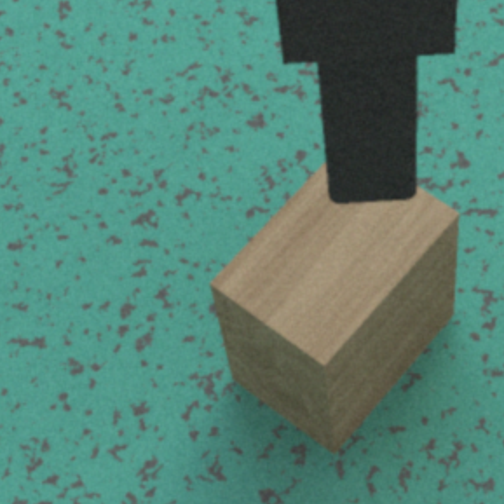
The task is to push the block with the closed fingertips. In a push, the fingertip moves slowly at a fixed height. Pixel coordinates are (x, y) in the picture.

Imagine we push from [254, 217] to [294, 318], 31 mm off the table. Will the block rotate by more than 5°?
Yes
